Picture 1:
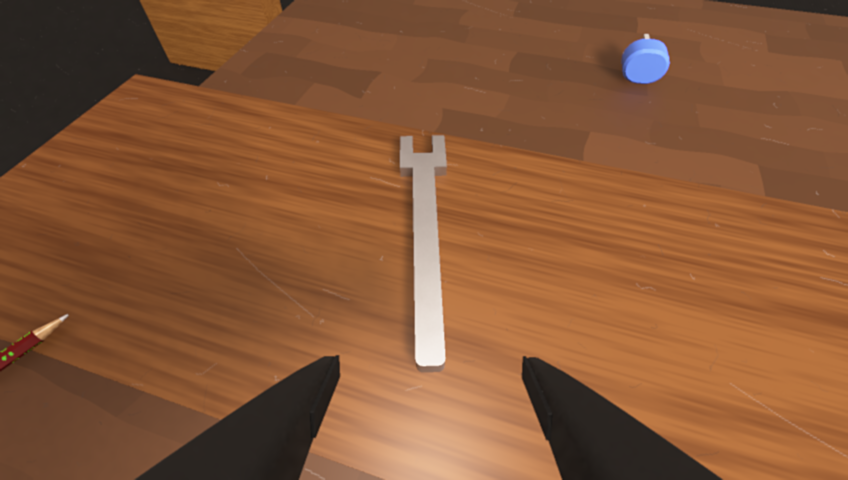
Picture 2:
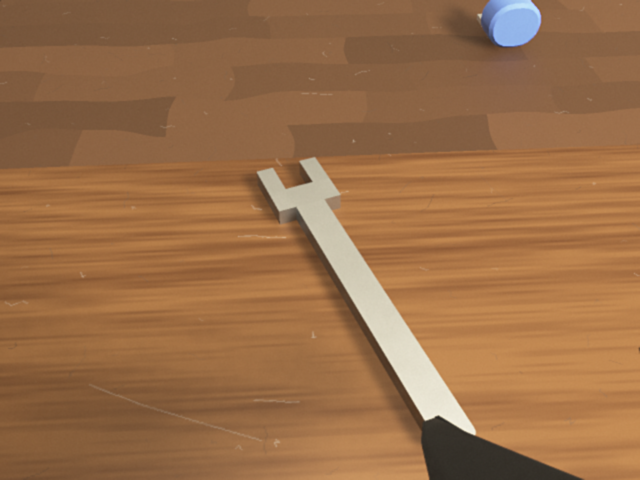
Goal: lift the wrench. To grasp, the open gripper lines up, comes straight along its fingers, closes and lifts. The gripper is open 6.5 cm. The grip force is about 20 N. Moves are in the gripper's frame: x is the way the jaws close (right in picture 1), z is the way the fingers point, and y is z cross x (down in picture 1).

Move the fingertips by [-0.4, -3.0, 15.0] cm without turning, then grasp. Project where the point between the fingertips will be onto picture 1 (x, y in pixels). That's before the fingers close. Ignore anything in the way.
[425, 218]

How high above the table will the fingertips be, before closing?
0.8 cm

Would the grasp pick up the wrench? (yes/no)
yes
